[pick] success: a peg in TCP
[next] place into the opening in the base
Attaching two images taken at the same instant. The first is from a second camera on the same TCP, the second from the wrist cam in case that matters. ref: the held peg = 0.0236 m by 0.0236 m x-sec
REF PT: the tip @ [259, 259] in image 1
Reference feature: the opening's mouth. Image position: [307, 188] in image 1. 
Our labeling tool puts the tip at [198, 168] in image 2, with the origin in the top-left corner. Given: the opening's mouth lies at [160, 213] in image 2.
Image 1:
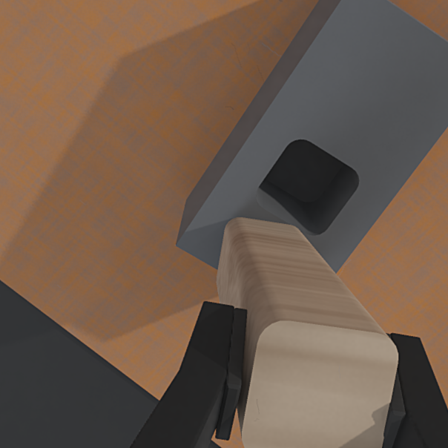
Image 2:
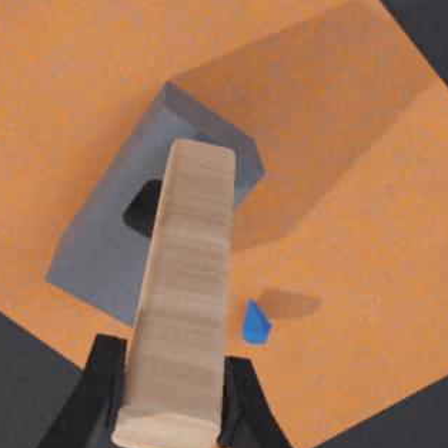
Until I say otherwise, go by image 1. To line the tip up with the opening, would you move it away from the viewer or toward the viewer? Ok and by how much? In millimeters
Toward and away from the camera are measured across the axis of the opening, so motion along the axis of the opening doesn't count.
toward, 20 mm
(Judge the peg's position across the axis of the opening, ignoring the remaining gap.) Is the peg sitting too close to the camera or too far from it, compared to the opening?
Too far
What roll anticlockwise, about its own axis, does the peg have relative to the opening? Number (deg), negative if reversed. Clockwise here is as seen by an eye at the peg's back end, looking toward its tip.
+22.6
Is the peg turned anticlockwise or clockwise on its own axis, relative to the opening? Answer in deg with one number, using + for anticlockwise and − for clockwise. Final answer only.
+22.6
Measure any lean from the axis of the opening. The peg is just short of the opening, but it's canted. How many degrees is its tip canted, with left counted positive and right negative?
+6.5°
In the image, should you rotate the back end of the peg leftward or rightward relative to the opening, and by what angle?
Leftward, 6.5°
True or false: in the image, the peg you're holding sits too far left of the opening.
True
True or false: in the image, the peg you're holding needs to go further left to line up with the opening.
False
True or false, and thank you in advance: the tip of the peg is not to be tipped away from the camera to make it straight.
True
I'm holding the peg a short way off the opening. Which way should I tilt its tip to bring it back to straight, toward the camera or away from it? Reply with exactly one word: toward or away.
toward
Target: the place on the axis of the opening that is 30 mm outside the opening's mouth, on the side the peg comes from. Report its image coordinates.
[314, 230]
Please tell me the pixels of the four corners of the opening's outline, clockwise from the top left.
[296, 132], [366, 176], [318, 241], [249, 200]
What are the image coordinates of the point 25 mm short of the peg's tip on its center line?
[268, 279]
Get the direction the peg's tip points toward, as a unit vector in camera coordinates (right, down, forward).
[-0.11, -0.09, 0.99]
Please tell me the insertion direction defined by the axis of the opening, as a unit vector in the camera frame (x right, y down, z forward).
[-0.01, -0.33, 0.94]
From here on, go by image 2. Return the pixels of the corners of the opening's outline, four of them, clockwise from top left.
[151, 174], [203, 207], [168, 250], [117, 220]
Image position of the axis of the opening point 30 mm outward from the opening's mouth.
[157, 254]
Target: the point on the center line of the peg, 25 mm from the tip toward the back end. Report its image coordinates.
[192, 213]
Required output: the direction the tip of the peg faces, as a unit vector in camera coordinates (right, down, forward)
[0.15, -0.70, 0.70]
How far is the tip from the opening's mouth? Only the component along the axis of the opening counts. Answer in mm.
4 mm
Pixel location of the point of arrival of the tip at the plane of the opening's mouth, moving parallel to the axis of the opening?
[198, 165]
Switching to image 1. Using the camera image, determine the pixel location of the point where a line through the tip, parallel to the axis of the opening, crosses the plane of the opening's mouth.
[259, 254]
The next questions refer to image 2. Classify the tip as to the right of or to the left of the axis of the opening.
right
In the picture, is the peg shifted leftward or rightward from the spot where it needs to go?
It's shifted rightward.
